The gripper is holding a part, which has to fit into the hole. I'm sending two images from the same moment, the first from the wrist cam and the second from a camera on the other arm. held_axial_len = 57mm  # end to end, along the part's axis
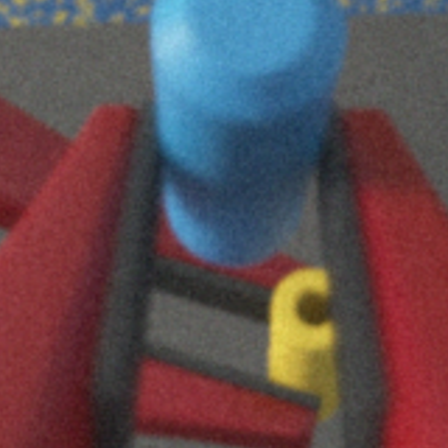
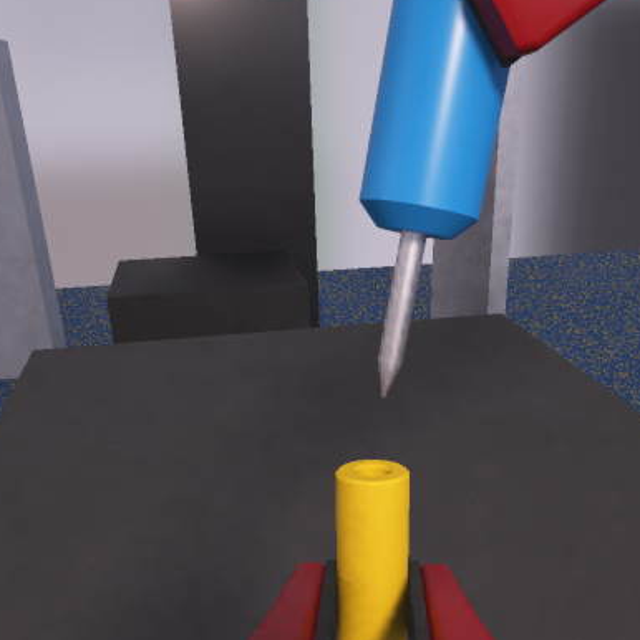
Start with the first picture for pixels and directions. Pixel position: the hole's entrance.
[315, 307]
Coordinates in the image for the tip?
[230, 249]
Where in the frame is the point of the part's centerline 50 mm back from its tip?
[246, 56]
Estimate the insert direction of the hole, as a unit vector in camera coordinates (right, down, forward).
[0.03, 0.61, 0.79]
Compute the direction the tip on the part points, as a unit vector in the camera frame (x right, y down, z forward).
[0.01, 0.45, 0.89]
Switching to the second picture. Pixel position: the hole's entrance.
[372, 470]
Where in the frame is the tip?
[383, 397]
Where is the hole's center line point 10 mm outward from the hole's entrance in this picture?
[372, 383]
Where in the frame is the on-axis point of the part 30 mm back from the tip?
[445, 69]
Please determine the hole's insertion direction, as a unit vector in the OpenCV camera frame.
[0.01, 0.95, 0.31]
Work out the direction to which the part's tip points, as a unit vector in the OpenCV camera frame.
[-0.17, 0.96, 0.24]
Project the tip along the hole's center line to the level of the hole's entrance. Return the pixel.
[382, 496]
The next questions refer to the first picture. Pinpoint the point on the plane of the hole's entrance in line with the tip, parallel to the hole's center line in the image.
[230, 292]
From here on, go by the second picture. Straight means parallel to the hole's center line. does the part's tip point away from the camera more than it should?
no
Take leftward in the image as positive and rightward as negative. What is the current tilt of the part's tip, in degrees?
10°
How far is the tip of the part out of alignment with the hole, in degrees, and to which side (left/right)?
10 degrees, left
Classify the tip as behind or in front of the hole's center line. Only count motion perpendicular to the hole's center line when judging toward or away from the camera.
In front
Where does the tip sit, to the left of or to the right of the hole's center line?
Right
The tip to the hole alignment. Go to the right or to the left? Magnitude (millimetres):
Left, 1 mm
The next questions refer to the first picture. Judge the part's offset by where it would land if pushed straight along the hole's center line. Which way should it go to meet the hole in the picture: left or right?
Right
